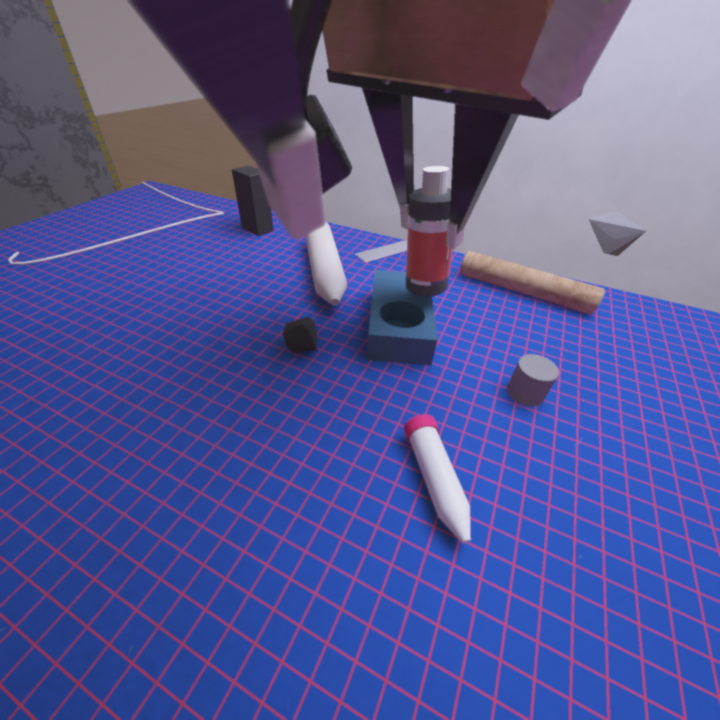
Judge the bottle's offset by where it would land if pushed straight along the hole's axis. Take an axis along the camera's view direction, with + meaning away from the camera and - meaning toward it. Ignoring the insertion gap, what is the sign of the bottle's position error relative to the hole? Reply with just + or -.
+
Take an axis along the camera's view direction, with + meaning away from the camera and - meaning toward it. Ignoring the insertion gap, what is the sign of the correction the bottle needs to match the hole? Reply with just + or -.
-
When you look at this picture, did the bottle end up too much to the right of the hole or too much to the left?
right
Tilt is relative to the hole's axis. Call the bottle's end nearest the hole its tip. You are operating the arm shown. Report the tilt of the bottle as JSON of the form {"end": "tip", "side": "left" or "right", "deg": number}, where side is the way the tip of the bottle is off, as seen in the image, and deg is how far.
{"end": "tip", "side": "right", "deg": 6}
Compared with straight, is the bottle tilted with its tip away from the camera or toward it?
It's tilted with its tip toward the camera.
